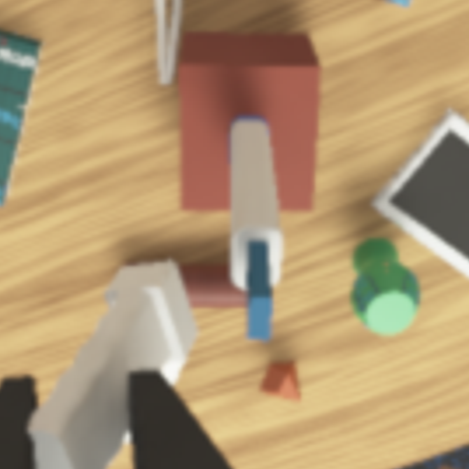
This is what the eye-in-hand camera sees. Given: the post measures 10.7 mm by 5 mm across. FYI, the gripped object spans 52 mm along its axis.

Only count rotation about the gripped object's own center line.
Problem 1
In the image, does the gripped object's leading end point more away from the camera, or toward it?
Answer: away
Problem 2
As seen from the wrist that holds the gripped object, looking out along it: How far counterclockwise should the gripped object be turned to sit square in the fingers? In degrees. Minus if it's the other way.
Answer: -18
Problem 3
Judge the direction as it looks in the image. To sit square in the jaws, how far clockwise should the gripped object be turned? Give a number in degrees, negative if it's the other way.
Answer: 18
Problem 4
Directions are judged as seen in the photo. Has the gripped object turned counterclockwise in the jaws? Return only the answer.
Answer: yes
